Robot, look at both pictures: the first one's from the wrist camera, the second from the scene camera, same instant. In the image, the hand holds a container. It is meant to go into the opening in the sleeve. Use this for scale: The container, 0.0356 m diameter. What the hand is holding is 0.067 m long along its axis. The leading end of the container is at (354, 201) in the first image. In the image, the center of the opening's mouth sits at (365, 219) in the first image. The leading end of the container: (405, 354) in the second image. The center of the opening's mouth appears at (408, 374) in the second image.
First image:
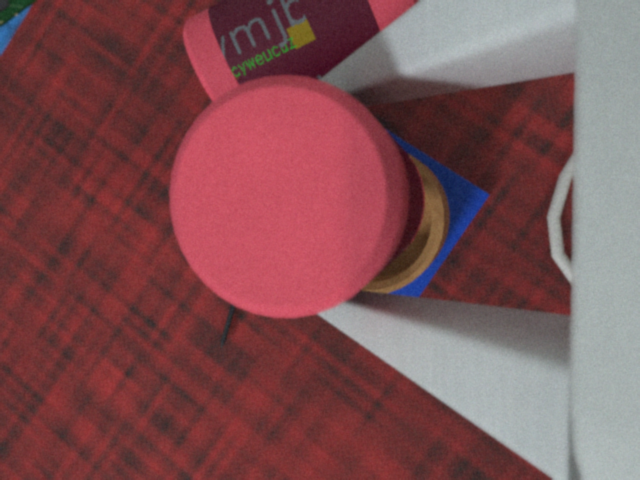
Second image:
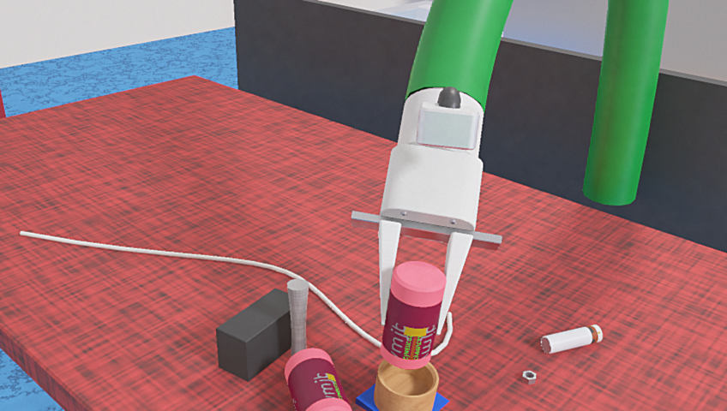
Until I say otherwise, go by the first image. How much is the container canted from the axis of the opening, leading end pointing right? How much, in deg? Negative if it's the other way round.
-3
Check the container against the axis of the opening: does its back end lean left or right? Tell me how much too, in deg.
Right, 3°
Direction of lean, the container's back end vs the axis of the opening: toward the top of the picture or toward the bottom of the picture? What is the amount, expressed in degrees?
0°
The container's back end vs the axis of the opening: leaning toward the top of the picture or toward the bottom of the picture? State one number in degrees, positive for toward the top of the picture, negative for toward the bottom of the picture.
0
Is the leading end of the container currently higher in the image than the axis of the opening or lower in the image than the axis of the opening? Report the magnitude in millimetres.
Higher, 4.9 mm
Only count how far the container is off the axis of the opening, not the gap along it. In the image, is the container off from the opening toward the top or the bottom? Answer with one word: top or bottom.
top
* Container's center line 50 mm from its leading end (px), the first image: (306, 199)
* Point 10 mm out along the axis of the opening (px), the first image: (358, 220)
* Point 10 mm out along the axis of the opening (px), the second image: (410, 364)
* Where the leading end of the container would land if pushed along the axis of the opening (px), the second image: (401, 372)
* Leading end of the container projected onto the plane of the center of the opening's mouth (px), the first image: (368, 201)
